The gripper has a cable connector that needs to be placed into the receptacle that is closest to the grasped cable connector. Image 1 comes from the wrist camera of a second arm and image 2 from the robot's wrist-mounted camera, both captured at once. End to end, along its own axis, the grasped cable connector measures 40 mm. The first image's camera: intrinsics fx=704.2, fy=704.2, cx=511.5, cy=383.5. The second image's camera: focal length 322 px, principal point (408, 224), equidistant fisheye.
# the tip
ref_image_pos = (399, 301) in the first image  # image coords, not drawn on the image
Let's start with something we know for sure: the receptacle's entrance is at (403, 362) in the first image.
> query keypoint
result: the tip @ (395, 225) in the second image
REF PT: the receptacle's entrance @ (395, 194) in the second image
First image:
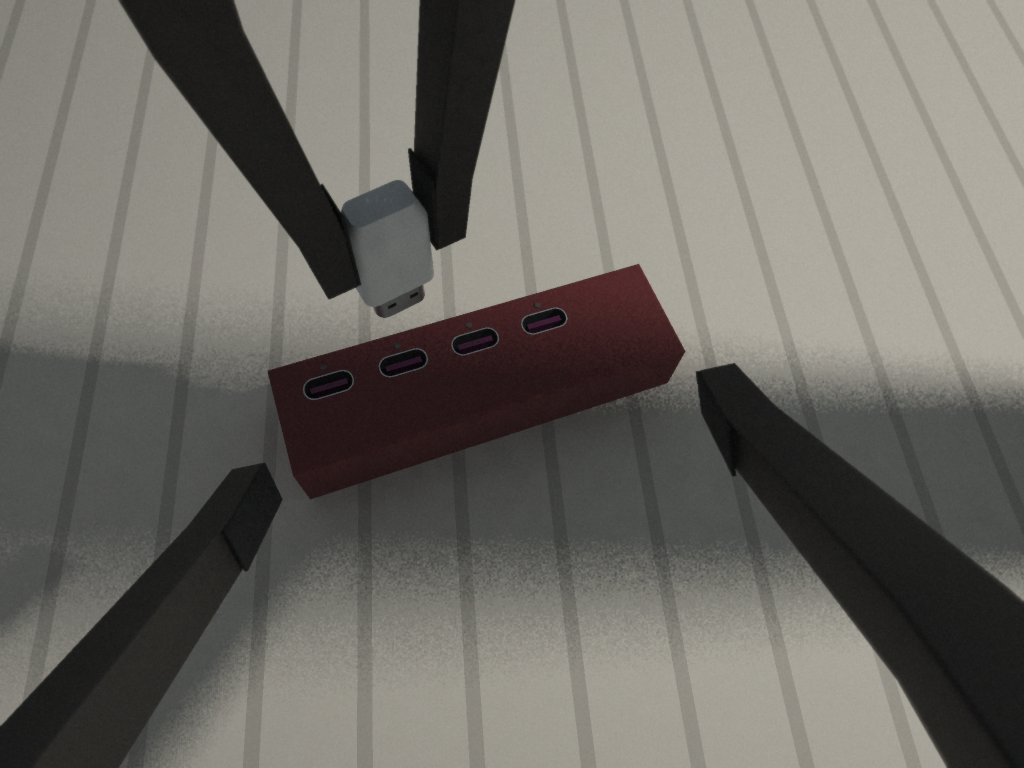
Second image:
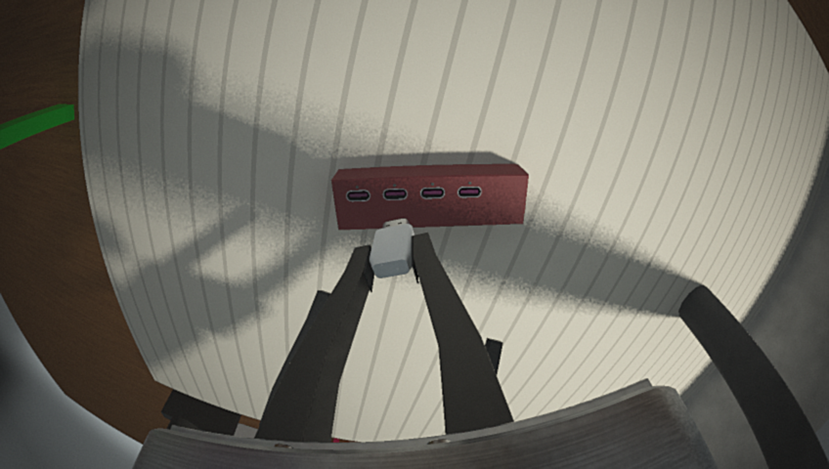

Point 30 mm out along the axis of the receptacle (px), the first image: (393, 313)
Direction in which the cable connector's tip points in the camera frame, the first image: [-0.03, 0.42, 0.91]
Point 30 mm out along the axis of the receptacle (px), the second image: (392, 214)
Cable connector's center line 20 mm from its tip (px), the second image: (393, 244)
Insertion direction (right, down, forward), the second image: [0.00, -0.45, 0.89]
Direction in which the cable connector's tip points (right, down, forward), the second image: [0.02, -0.47, 0.88]
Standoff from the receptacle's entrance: 39.0 mm
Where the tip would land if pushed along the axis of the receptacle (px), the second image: (398, 197)
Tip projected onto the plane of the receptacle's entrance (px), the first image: (411, 367)

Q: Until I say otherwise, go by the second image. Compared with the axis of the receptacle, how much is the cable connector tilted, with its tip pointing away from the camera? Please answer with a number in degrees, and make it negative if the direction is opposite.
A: -1.0

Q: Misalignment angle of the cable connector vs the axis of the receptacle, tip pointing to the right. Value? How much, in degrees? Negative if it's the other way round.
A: 0.8

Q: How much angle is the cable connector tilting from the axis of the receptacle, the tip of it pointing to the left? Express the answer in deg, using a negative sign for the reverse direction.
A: -0.8

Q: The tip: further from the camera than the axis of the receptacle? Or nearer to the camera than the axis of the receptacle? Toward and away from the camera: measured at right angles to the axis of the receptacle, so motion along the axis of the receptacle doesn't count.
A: Further

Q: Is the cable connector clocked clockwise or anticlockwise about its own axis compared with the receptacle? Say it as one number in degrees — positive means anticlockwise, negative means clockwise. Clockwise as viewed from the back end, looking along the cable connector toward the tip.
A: 11.3

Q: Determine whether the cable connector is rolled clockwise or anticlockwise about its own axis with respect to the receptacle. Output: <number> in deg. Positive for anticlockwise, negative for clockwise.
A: 11.3

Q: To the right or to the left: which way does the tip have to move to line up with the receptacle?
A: Left

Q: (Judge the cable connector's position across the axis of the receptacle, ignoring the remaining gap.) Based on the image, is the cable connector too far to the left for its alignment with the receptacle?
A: No

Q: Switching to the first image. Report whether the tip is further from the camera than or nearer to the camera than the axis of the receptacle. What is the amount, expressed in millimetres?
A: 2.2 mm nearer

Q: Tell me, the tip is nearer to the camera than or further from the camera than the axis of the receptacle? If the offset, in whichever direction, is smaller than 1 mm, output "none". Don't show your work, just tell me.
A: Nearer
